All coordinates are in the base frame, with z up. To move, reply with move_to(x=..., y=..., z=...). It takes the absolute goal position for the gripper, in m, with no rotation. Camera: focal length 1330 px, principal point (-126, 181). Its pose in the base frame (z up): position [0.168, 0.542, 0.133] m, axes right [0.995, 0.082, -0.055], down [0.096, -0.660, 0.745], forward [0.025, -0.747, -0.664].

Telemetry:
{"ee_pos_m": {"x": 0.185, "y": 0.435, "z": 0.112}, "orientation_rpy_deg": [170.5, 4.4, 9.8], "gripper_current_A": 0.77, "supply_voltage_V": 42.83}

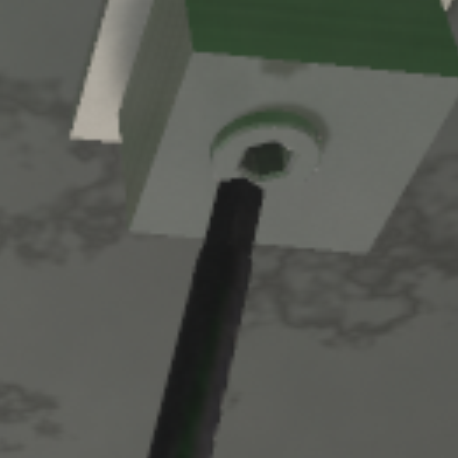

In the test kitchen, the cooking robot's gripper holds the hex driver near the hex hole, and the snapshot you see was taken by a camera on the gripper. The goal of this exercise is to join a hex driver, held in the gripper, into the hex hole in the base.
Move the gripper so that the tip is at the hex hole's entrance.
move_to(x=0.191, y=0.430, z=0.103)
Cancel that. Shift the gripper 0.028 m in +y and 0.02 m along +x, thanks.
move_to(x=0.205, y=0.463, z=0.112)
